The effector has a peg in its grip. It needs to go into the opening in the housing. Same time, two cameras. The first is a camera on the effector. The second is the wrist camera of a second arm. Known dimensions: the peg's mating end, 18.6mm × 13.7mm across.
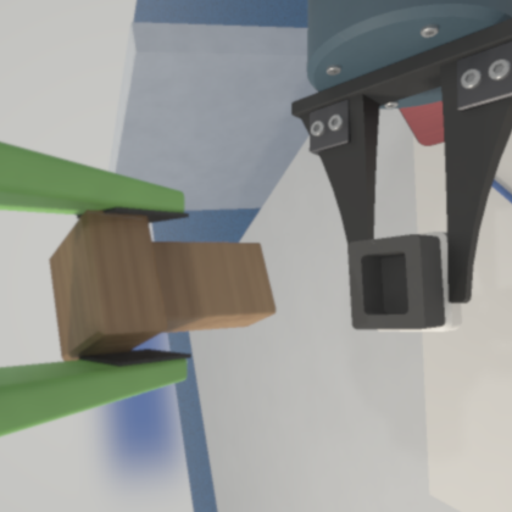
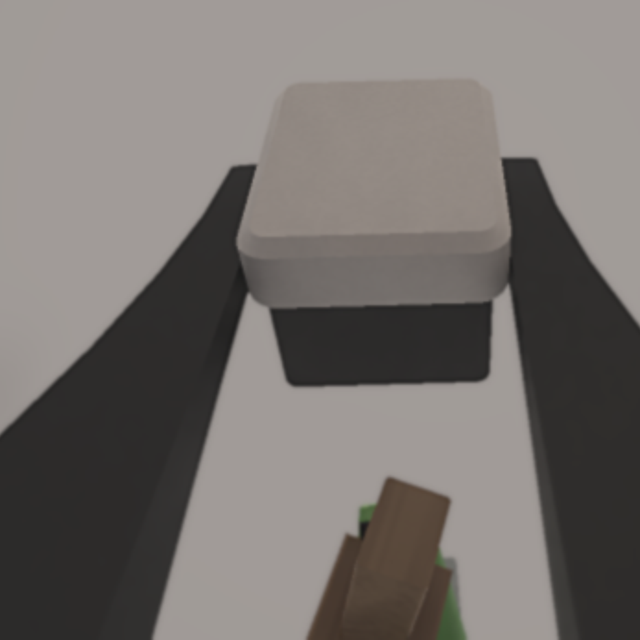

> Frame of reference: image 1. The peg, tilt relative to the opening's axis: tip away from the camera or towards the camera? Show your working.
If it were straight, the peg would be seen about 41° from end-on
It's seen about 53° from end-on
Its back end leans 53 - 41 = 12° away from the camera, so its tip points towards the camera
Answer: towards

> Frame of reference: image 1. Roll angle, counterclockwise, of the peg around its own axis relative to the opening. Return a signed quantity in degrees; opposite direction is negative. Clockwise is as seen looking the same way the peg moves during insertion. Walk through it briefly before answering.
Across its tip, its midline runs from (244, 251) to (260, 320)
Matched to the opening, that would run from (250, 249) to (254, 322)
So it's rolled about 16° counterclockwise
Answer: 16

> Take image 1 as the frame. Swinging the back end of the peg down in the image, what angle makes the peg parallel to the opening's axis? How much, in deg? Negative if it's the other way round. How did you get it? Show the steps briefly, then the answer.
Tip at (252, 285)
30 mm back along its center line: (146, 288)
If it were straight, that would be at (161, 287)
The difference has a component of 1.5 px down in the image
At about 4.44 px/mm, that's 1.5 / 4.44 = 0.3 mm
Its back end leans asin(0.3 / 30) = 1° that way, so its tip points up in the image
Answer: -1

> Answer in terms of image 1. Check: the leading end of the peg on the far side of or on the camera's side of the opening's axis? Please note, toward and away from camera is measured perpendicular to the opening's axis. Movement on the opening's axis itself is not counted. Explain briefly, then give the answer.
Image 1: tip at (252, 285), opening at (384, 283)
Image 2: tip at (406, 529), opening at (391, 294)
Let g be the gap along the axis, d the offset away from image 1's camera, and s the offset downward in image 1
s ≈ -0.1 mm
In image 1 it looks 31.0 mm out along the axis: 0.48 g + 0.88 d = 31.0
In image 2 it looks 43.6 mm out along the axis: 0.69 g - 0.03 d - 0.72 s = 43.6
Solving: g = 63.1 mm, d = 0.8 mm
Answer: far side

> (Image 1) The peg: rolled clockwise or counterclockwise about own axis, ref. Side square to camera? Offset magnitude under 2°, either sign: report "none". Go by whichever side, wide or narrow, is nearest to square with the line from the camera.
counterclockwise

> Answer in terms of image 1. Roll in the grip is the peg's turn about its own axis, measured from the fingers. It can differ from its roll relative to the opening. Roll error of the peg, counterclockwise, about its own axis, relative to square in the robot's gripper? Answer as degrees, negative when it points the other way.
18
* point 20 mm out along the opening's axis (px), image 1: (349, 284)
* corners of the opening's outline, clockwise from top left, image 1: (360, 255), (405, 250), (409, 314), (364, 315)
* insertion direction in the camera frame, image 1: [0.78, -0.01, 0.63]
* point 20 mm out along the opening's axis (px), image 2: (398, 386)
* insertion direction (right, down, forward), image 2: [-0.02, -0.77, -0.64]
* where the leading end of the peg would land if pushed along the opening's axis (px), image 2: (384, 295)
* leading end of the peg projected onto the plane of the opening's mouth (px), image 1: (381, 283)
